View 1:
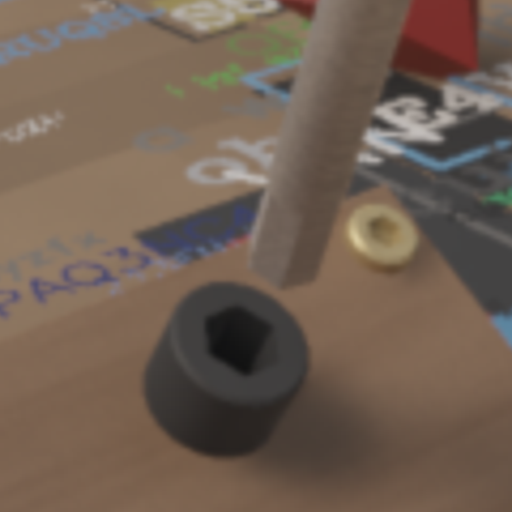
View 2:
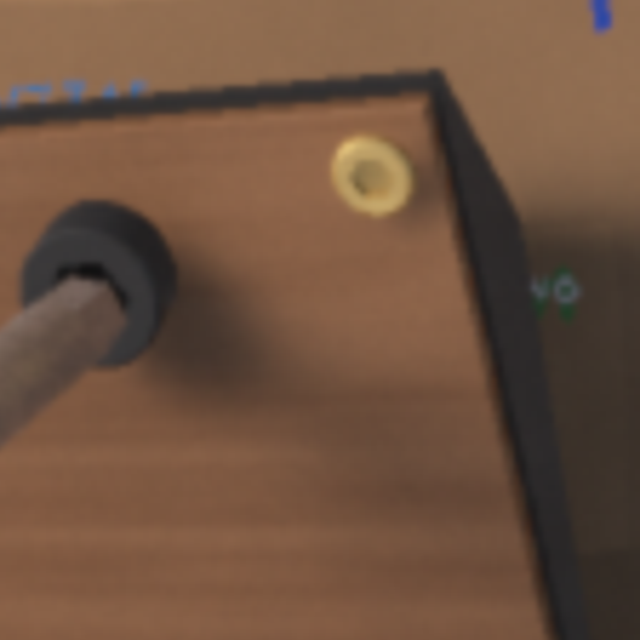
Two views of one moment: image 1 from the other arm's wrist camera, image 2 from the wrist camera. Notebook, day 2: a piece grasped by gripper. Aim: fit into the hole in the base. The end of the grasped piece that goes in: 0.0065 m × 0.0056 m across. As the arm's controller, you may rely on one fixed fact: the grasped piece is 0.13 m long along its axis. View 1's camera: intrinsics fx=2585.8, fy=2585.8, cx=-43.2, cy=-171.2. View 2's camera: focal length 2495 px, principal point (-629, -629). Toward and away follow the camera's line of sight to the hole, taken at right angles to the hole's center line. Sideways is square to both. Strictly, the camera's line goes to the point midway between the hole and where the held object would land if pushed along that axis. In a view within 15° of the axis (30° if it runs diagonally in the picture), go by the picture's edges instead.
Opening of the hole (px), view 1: (241, 340)
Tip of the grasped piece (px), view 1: (281, 262)
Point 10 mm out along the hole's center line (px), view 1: (278, 273)
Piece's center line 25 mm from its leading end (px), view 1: (345, 61)
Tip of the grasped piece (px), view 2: (90, 313)
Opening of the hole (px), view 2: (88, 300)
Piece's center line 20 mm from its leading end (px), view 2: (13, 375)
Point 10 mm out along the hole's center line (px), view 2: (64, 340)
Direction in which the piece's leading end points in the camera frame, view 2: [0.54, 0.07, 0.84]
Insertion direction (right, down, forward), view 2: [0.46, -0.01, 0.89]
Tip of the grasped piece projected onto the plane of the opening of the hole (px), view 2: (109, 281)
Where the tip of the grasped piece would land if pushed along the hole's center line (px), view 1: (251, 317)

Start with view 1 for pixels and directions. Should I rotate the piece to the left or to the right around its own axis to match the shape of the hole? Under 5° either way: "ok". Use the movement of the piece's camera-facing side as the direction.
Right

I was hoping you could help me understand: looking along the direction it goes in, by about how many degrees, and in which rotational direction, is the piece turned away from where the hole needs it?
12° clockwise

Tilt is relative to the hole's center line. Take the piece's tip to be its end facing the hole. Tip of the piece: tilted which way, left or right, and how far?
7° to the right

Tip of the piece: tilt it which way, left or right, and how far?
7° to the left

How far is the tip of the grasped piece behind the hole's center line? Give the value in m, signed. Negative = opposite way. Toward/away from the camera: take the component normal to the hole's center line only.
0.0027

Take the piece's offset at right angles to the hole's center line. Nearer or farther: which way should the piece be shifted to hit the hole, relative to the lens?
Nearer

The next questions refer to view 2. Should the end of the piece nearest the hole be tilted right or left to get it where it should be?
left
